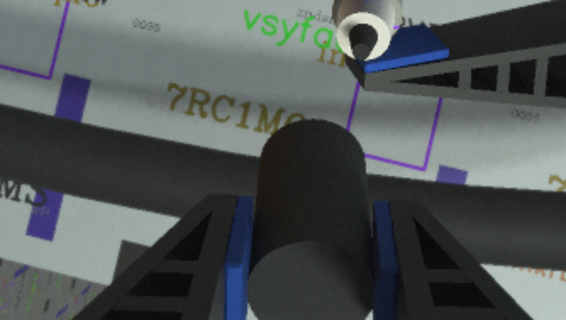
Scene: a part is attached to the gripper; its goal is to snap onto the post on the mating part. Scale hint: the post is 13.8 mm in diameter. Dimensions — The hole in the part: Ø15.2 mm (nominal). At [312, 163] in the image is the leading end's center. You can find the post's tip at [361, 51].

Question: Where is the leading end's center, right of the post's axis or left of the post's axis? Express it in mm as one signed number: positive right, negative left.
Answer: -5.6
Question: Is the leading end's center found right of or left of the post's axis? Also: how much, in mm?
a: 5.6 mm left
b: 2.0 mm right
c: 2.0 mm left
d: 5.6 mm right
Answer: a
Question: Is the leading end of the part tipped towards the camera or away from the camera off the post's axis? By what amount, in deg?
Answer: away, 2.6 degrees
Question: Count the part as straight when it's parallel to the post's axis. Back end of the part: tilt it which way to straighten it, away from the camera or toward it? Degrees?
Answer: Away from the camera, 2.6°
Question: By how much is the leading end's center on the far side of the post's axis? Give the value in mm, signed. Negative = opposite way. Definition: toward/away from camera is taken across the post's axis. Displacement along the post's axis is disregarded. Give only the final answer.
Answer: -1.4
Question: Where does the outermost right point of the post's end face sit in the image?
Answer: [370, 53]
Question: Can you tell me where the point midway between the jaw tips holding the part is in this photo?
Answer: [312, 238]
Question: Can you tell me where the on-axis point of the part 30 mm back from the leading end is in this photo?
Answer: [311, 274]
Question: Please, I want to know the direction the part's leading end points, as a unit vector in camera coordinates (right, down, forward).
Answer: [0.01, -0.42, 0.91]
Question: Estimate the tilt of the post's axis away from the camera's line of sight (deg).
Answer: 29.2 degrees
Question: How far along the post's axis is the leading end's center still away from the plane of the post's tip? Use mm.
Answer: 46.4 mm
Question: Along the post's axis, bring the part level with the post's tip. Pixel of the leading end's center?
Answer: [337, 41]
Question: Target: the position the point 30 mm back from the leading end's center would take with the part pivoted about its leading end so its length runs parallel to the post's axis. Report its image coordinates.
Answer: [289, 278]
